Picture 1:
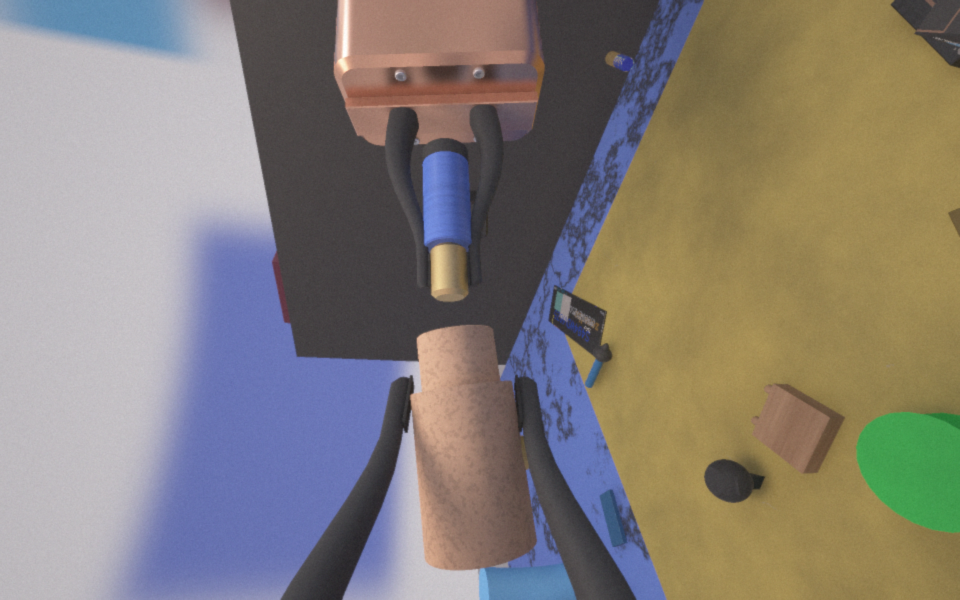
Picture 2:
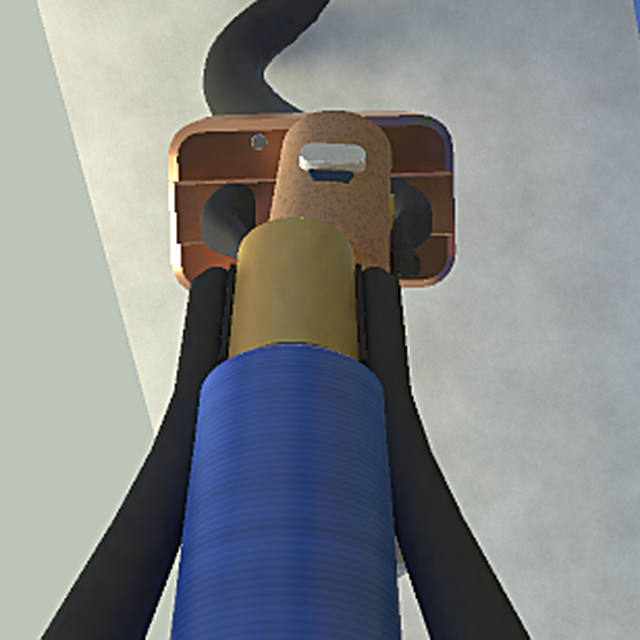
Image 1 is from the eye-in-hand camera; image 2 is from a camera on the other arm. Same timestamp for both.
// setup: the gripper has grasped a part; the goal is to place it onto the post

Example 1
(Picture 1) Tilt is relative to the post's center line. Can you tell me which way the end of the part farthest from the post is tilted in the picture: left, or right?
Right
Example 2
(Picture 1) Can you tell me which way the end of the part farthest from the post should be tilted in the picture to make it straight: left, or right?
Left
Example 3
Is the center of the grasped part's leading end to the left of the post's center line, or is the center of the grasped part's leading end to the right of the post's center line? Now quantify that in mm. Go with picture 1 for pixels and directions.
Right, 1 mm
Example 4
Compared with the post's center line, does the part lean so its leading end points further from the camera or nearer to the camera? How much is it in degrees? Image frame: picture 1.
0 degrees
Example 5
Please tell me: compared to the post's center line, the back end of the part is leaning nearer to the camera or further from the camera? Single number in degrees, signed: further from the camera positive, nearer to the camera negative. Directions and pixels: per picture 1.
0
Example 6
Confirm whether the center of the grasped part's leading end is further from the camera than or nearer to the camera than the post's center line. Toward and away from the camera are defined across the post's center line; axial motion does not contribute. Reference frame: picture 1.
Nearer
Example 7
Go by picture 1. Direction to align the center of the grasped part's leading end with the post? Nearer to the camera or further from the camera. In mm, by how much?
Further, 52 mm
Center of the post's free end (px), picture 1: (450, 297)
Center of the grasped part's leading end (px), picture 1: (455, 334)
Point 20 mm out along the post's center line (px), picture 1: (451, 344)
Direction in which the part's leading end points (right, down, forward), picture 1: [-0.14, -0.95, 0.27]
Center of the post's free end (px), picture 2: (296, 247)
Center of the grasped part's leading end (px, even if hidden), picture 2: (319, 326)
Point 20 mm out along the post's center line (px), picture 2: (298, 151)
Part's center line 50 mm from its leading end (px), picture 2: (335, 161)
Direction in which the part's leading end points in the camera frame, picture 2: [-0.08, 0.62, -0.78]
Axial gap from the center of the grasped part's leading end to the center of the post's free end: 25 mm
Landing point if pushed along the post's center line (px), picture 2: (320, 445)
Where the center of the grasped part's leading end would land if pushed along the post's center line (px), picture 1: (451, 250)
